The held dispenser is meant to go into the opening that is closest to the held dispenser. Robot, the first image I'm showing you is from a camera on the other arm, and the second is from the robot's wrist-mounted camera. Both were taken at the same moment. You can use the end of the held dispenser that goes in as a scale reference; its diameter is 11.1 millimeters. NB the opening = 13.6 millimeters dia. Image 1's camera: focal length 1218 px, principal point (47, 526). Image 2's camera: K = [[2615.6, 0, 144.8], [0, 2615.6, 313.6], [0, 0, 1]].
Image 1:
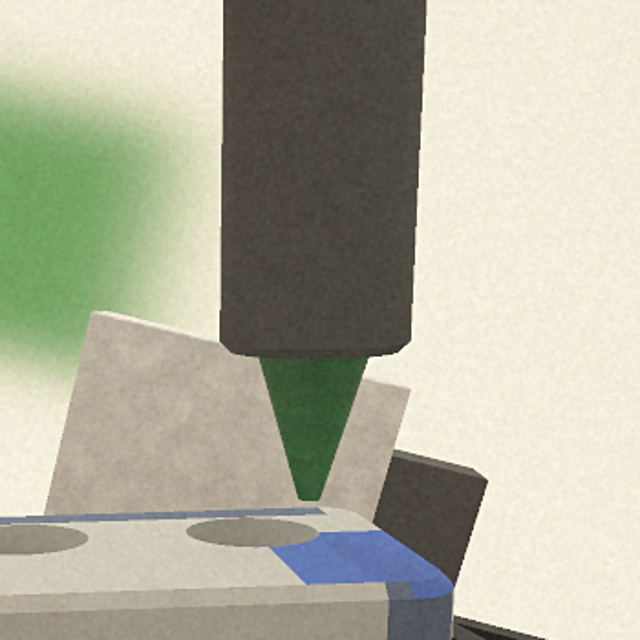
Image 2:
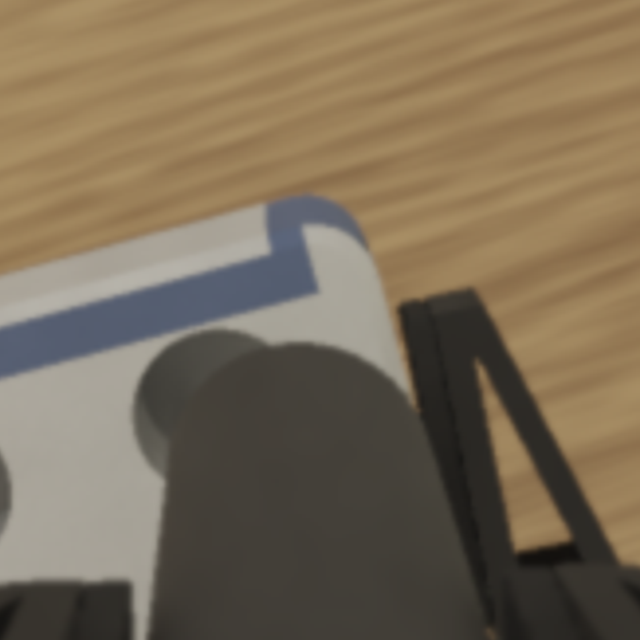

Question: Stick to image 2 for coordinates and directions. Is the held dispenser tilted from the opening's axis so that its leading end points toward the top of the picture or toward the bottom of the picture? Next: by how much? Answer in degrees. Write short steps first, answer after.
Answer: Leading end at (294, 422)
50 mm back along its center line: (312, 611)
If it were straight, that would be at (311, 597)
The difference has a component of 14.5 px toward the bottom of the picture
At about 17.06 px/mm, that's 14.5 / 17.06 = 0.8 mm
Its tail end leans asin(0.8 / 50) = 1° that way, so its leading end points toward the top of the picture
Final answer: up, 1°

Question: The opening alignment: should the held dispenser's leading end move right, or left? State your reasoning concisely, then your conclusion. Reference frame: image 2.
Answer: Leading end at (294, 422), opening at (219, 415)
Gap along the axis ≈ 3.6 mm
Pushed straight in, it lands at (293, 412)
Its miss has a component of 74.2 px right
Scale that way ≈ 12.98 px/mm
Offset = 74.2 / 12.98 = 5.7 mm
Final answer: left

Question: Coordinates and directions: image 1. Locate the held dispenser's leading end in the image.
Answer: (309, 498)

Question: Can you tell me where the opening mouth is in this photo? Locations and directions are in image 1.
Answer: (251, 531)

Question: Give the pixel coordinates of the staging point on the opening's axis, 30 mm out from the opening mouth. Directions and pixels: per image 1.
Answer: (256, 233)

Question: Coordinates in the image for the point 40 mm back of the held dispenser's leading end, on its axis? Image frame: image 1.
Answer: (321, 84)

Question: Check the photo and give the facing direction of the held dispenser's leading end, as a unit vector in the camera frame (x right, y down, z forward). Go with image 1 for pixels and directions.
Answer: [0.02, 0.97, 0.24]

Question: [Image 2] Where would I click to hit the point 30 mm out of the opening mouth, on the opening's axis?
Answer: (215, 504)

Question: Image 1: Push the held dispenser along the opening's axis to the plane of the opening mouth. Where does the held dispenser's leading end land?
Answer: (308, 532)
